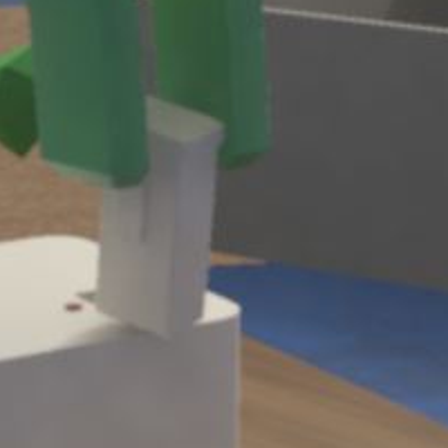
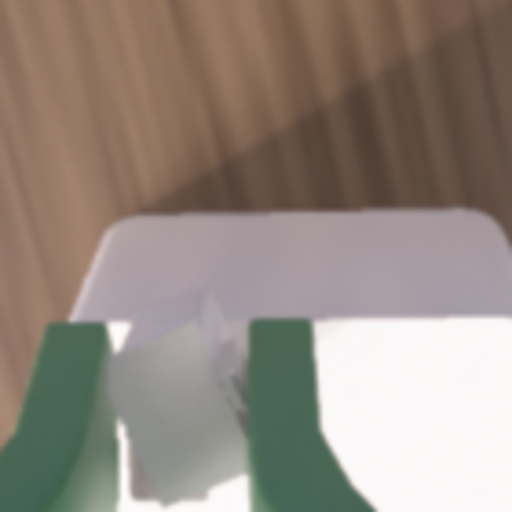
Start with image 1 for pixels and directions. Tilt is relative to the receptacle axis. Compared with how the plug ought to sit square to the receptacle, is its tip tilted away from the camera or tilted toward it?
Away from the camera

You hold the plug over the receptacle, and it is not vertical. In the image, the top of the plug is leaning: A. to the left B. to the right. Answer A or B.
B

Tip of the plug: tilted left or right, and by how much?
Left by 4°

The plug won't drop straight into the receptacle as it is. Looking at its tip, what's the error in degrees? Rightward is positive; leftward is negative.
-4°

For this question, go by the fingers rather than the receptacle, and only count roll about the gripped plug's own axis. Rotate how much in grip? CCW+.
-23°

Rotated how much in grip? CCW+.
+23°

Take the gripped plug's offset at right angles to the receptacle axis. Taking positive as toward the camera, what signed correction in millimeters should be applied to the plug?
-11 mm

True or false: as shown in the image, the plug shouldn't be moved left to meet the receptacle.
False

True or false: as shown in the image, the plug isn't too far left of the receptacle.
True

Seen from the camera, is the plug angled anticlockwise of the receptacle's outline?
Yes

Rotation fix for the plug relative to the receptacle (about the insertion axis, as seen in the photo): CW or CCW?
CW
